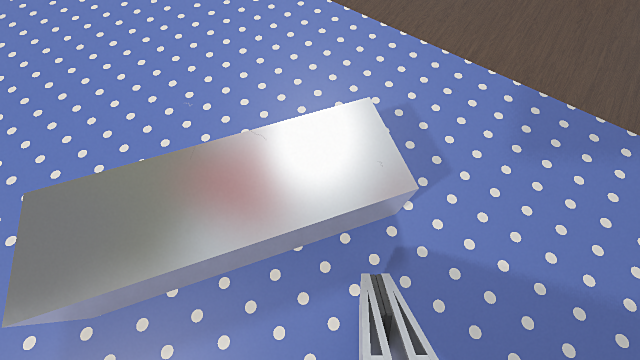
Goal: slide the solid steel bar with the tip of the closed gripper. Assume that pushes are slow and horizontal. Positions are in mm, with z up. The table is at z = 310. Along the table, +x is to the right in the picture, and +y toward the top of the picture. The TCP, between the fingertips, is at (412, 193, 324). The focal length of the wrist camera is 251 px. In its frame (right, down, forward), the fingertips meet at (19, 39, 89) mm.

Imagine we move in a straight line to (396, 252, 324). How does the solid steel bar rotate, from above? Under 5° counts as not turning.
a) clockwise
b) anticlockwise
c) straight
b
